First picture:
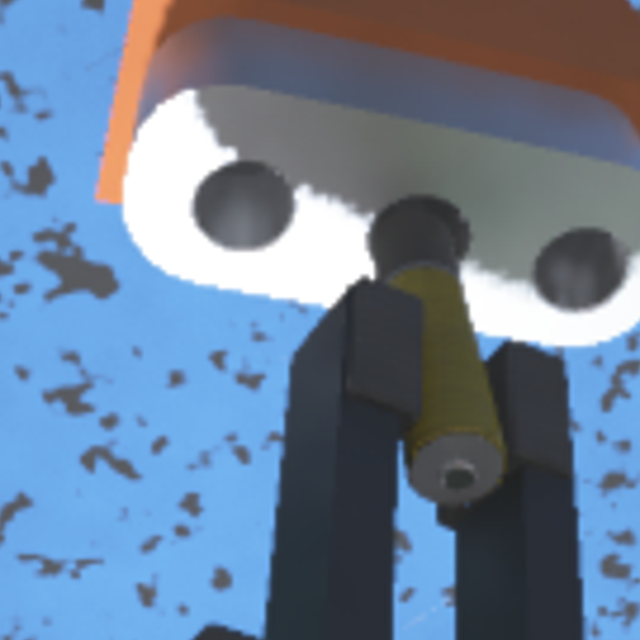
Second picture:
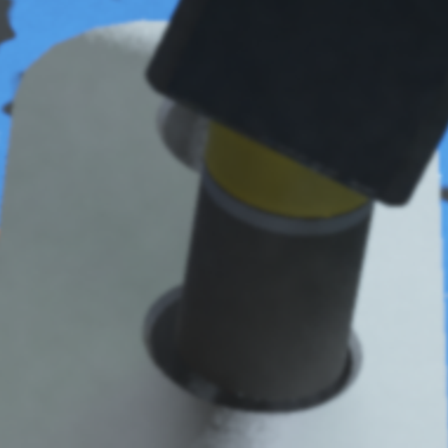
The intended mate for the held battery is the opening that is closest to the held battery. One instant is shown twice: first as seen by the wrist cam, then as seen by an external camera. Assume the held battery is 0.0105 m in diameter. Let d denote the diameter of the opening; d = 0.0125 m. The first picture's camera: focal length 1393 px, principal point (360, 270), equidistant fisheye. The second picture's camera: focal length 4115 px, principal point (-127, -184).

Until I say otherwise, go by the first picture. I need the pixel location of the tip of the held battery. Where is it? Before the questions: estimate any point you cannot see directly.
(410, 242)
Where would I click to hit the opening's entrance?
(417, 240)
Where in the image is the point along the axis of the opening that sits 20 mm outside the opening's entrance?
(437, 330)
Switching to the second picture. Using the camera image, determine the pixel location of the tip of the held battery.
(259, 350)
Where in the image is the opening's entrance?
(252, 342)
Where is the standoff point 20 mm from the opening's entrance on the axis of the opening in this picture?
(296, 74)
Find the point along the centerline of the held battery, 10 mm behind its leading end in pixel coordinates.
(282, 218)
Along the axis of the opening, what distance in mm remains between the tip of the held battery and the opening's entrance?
0.2 mm
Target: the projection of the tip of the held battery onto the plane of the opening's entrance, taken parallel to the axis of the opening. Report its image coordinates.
(258, 352)
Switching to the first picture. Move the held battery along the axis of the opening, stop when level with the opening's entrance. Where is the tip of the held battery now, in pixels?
(410, 242)
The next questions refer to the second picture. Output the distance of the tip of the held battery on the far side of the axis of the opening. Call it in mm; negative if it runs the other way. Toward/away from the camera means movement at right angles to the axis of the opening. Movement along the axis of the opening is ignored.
-0.9
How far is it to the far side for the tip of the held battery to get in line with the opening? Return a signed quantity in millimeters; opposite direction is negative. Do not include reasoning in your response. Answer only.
0.9
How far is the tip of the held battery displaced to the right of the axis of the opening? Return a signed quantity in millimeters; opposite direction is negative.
0.5
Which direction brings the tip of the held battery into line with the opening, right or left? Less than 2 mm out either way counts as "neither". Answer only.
neither
